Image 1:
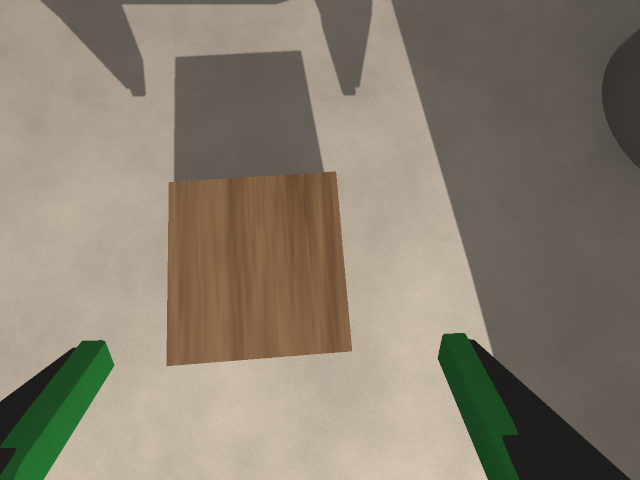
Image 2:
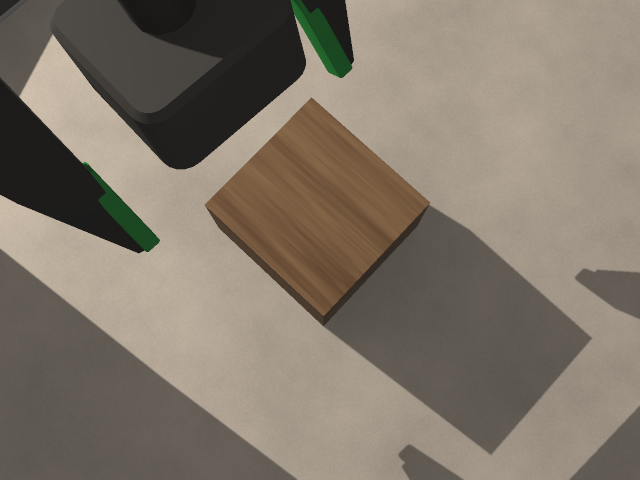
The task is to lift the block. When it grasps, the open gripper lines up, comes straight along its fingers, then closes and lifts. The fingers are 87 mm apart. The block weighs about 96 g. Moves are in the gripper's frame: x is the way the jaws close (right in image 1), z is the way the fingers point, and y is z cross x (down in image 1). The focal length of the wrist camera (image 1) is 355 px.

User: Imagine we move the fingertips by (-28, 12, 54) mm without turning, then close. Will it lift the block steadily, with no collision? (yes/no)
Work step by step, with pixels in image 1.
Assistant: Open fingertips: (114, 276) and (325, 272)
Their height above the table: 16 mm
Way in: a finger hits the block at (332, 346).
Answer: no

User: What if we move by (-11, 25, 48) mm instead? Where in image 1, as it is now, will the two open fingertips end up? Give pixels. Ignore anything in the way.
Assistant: (158, 310) and (367, 306)

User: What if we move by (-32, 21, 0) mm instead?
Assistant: (20, 407) and (321, 400)

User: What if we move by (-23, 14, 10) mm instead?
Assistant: (64, 363) and (349, 357)

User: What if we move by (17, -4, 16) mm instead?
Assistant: (191, 300) and (481, 295)

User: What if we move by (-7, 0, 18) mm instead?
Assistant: (116, 308) and (396, 303)

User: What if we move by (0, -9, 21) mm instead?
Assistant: (137, 279) and (421, 274)
